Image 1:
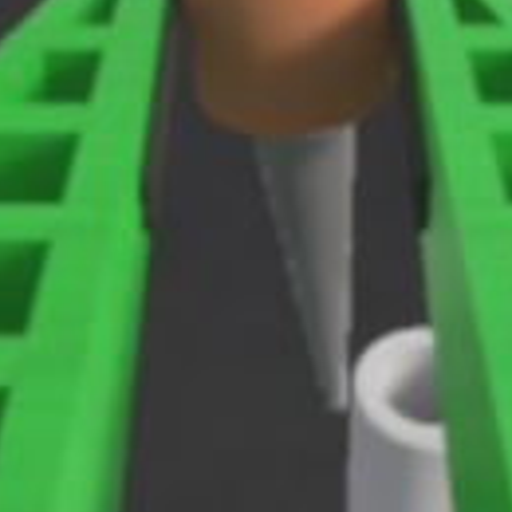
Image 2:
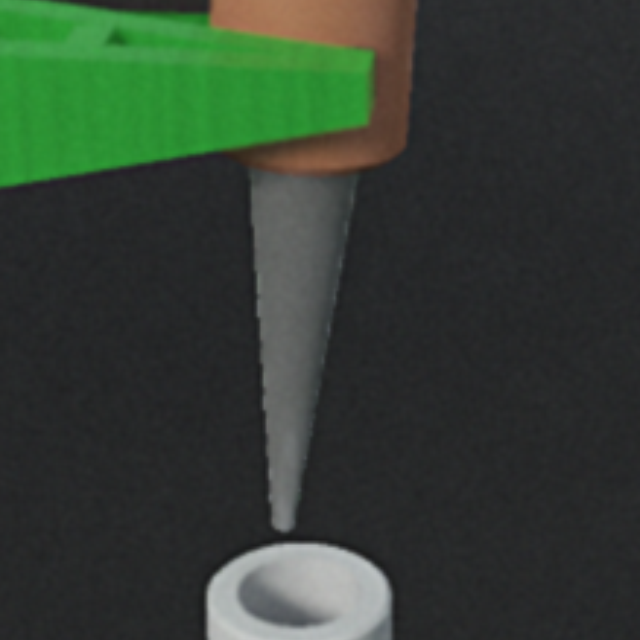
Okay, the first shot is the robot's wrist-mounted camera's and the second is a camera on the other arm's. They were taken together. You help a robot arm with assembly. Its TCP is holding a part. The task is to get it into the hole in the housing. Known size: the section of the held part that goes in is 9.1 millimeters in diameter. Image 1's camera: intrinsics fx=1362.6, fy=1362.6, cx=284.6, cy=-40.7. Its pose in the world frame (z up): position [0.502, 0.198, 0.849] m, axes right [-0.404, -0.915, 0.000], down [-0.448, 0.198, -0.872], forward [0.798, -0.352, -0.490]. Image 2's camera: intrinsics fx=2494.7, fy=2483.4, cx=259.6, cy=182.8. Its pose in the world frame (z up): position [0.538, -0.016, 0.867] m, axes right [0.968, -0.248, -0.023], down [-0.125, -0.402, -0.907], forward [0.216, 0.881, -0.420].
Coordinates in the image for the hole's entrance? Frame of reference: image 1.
[432, 383]
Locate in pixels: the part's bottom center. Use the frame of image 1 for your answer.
[335, 404]
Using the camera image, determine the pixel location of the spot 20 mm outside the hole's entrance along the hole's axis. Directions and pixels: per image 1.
[444, 217]
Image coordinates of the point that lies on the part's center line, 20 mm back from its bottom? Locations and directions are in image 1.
[314, 229]
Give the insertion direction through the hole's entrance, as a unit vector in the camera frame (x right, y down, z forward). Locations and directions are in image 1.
[0.00, 0.87, 0.49]
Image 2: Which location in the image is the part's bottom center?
[283, 525]
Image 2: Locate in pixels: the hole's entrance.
[298, 591]
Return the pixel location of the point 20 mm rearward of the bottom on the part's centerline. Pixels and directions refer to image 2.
[295, 307]
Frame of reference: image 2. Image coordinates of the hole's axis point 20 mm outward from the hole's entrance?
[294, 377]
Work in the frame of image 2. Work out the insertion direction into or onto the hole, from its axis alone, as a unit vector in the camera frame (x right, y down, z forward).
[0.02, 0.91, 0.42]
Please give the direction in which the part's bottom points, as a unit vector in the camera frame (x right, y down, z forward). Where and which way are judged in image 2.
[-0.05, 0.94, 0.33]
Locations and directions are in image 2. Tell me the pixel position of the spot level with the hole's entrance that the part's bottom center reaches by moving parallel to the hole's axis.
[283, 528]
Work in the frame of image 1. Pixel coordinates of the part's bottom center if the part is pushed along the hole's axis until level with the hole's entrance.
[335, 406]
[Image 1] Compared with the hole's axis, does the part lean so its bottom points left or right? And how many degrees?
6° right
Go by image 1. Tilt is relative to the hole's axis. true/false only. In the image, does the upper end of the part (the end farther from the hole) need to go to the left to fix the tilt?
false
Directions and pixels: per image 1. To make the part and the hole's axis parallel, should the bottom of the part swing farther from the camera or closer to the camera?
farther
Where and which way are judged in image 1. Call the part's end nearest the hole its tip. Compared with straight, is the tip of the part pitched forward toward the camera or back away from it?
The tip is pitched forward toward the camera.
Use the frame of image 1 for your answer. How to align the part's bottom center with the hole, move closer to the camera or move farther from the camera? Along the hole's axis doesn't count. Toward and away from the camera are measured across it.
farther
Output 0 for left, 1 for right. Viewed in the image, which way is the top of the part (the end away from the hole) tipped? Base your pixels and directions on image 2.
1
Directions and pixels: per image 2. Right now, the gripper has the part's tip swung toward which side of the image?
Left
